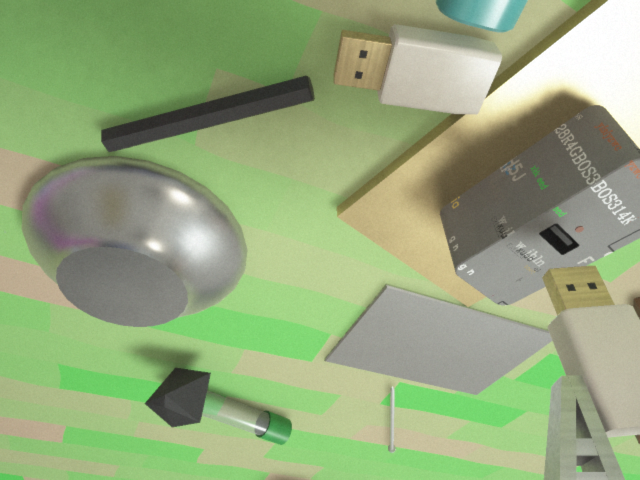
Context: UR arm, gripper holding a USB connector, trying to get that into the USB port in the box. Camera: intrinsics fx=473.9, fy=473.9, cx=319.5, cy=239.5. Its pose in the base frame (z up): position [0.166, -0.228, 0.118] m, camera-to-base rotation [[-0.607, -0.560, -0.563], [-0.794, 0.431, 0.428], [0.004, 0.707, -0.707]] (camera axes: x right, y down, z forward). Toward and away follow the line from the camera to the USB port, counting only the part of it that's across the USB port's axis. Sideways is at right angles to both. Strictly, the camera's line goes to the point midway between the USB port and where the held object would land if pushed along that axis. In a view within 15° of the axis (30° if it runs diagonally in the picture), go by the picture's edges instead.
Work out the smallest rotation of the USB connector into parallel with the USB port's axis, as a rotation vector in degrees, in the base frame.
[3, 11, 0]
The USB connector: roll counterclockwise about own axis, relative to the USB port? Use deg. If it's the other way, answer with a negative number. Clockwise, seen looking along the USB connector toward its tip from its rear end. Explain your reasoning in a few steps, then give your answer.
Across its tip, its midline runs from (544, 272) to (591, 269)
Matched to the USB port, that would run from (557, 263) to (578, 277)
So it's rolled about 42° counterclockwise
So: 42
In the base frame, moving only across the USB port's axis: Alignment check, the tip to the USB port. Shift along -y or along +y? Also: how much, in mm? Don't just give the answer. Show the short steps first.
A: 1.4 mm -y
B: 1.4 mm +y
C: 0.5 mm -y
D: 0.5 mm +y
Move right ≈ 1.5 mm, along [-0.04, -1.00, 0.00]
Move farther from the camera ≈ 1.6 mm, along [-1.00, 0.04, 0.00]
y: 1.5 × -1.0 + 1.6 × 0.04 = -1.4 mm
So: A
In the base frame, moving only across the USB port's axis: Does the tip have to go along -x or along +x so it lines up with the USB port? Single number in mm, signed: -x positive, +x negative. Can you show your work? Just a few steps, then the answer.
Move right ≈ 1.5 mm, along [-0.04, -1.00, 0.00]
Move farther from the camera ≈ 1.6 mm, along [-1.00, 0.04, 0.00]
x: 1.5 × -0.04 + 1.6 × -1.0 = -1.7 mm
So: 1.7
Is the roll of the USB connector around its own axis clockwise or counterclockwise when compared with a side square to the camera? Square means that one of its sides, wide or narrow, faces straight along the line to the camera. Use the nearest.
clockwise
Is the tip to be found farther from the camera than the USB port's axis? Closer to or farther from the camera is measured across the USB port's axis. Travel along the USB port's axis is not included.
no
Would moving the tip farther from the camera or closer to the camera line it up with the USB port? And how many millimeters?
1.6 mm farther
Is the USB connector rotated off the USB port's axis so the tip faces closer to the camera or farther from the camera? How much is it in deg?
12 degrees closer
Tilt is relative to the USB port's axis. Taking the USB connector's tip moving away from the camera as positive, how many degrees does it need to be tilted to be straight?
12°
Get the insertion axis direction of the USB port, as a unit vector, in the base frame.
[0.00, 0.00, -1.00]
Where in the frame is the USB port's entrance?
(559, 239)
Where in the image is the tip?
(568, 271)
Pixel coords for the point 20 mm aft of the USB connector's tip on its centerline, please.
(602, 347)
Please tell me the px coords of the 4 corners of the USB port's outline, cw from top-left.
(537, 233), (556, 222), (580, 245), (562, 255)
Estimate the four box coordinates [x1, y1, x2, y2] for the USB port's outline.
[537, 222, 580, 255]
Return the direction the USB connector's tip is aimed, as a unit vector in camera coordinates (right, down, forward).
[-0.09, -0.82, 0.56]
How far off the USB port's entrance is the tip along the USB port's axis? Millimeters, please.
11.4 mm
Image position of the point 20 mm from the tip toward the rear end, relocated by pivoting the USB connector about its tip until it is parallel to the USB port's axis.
(602, 340)
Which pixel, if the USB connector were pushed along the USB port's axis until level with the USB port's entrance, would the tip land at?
(552, 238)
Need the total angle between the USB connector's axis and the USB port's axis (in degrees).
12
